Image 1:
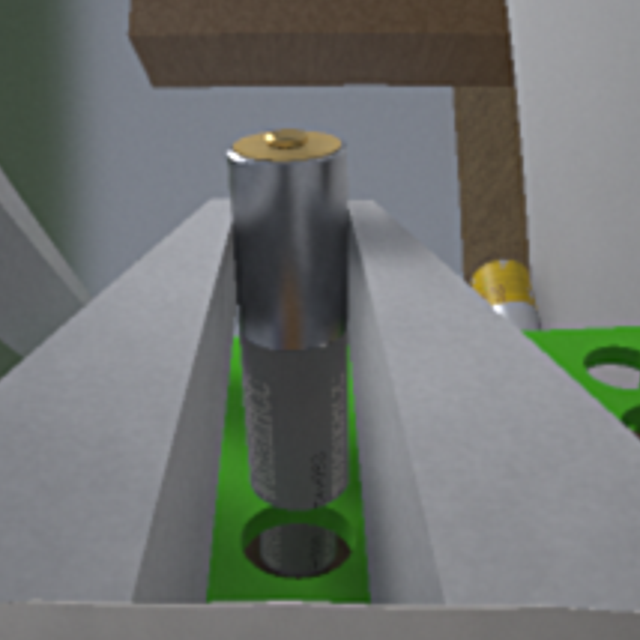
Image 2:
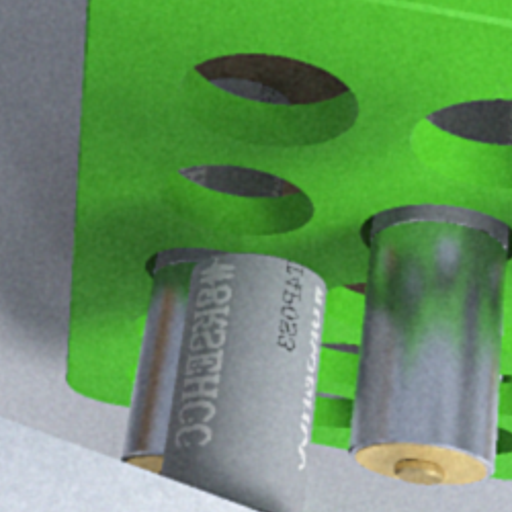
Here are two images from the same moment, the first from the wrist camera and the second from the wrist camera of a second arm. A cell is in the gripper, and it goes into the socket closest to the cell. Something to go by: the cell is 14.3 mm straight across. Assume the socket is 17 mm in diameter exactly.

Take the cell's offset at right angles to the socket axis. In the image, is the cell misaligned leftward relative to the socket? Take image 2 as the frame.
No
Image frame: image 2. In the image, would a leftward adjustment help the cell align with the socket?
Yes
